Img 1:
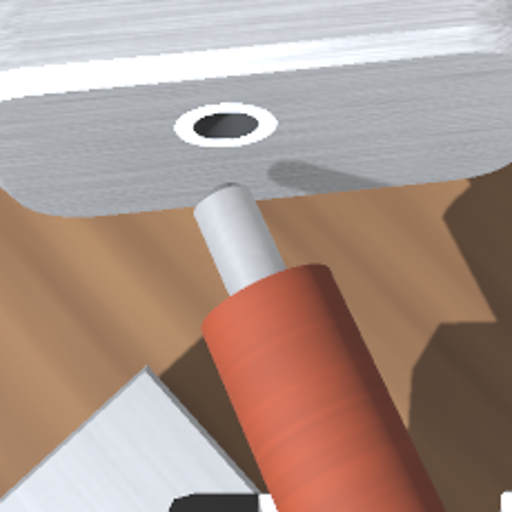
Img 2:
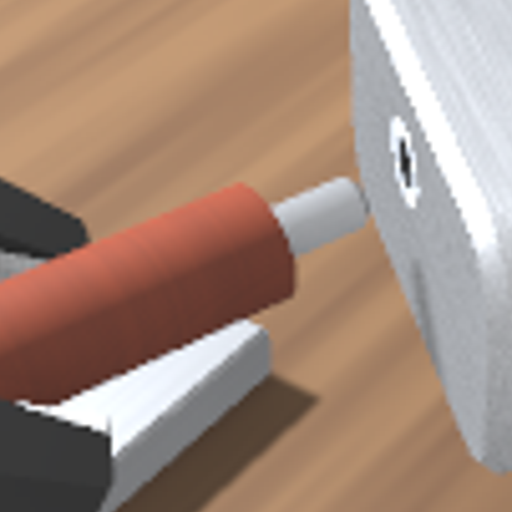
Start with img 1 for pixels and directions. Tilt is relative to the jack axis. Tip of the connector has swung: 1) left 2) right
1
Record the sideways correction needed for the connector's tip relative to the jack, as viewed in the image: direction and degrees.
Right, 20°
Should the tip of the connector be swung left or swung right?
It should be swung right.
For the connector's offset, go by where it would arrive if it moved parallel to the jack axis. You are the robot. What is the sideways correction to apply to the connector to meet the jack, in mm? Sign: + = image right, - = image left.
+1.0 mm
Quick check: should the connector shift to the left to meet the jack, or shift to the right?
It should shift to the right.
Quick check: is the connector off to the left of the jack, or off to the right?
It's off to the left.
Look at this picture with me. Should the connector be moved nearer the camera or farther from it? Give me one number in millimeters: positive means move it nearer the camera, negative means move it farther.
+5.1 mm
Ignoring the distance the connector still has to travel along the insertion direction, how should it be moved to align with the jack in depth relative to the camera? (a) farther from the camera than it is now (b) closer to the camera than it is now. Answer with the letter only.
b
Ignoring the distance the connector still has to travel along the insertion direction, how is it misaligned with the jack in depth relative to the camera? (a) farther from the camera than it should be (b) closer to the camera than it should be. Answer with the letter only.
a
